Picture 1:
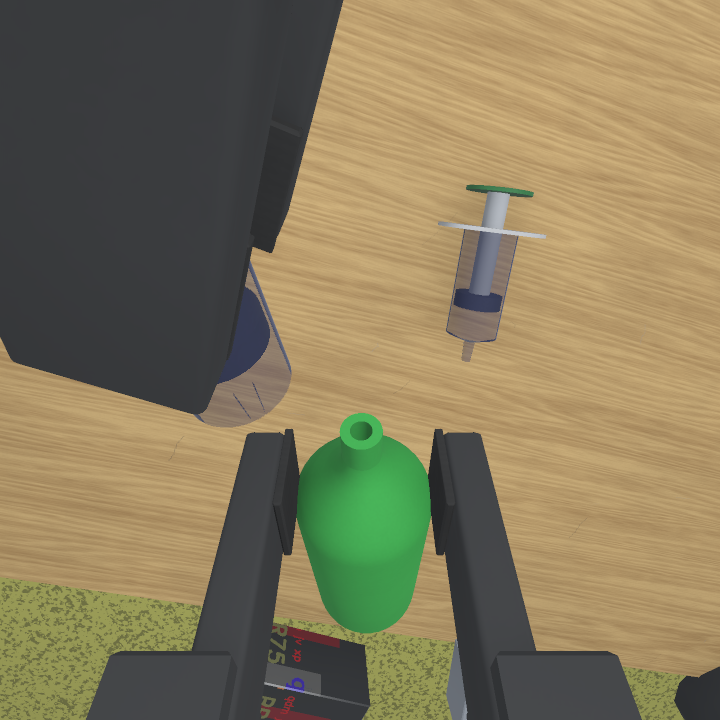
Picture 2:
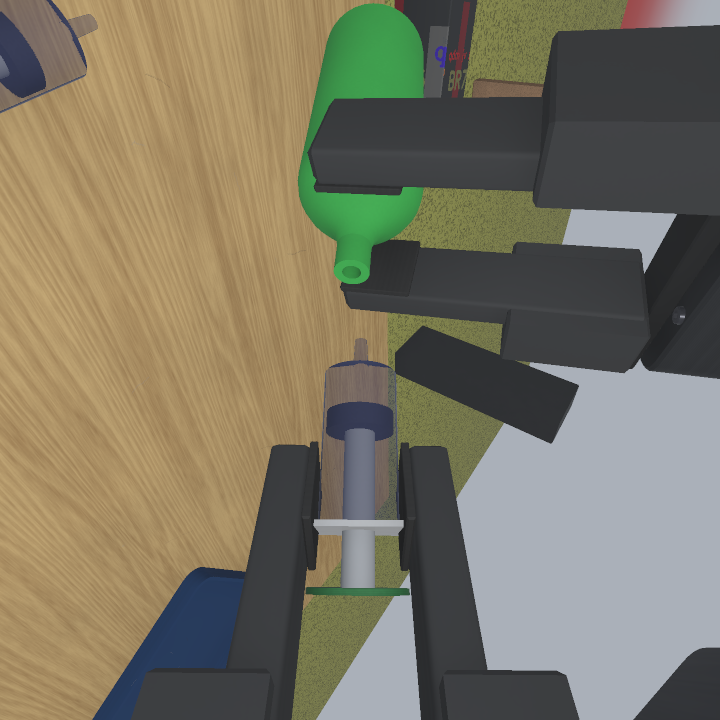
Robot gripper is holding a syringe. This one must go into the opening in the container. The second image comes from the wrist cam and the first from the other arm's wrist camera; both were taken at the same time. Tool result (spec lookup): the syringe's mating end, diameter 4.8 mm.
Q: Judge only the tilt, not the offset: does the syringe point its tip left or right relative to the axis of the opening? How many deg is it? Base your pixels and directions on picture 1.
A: right, 6°
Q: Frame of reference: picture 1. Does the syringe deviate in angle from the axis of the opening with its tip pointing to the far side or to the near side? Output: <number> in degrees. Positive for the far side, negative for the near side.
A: 1
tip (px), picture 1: (256, 412)
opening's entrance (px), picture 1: (361, 430)
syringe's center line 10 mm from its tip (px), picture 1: (242, 387)
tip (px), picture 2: (361, 340)
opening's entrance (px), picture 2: (351, 272)
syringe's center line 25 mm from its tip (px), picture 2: (360, 415)
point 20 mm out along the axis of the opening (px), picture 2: (345, 329)
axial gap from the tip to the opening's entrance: 8 mm
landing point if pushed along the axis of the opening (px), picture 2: (362, 320)
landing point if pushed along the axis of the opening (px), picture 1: (262, 431)
